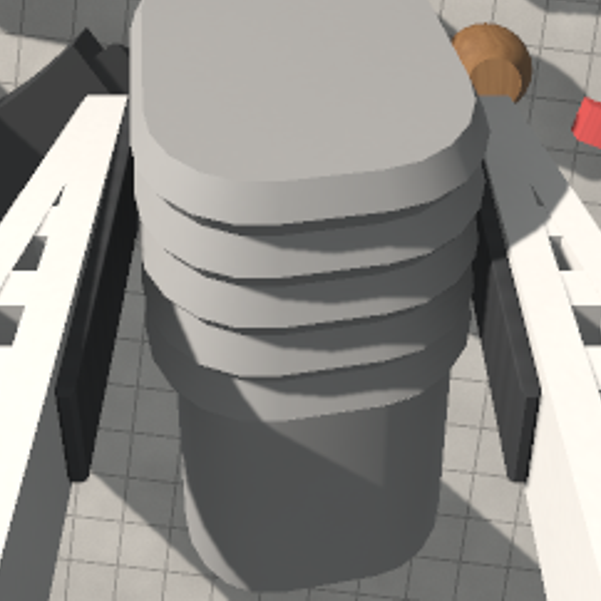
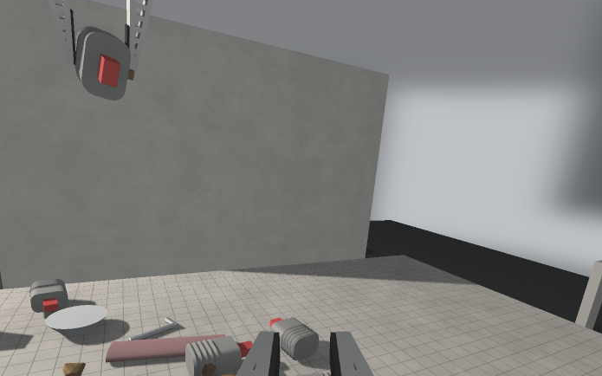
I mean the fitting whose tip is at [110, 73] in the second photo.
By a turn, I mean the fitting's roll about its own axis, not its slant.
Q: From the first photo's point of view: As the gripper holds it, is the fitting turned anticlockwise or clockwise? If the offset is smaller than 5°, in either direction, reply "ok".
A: Anticlockwise
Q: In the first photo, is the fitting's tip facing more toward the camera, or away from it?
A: Away
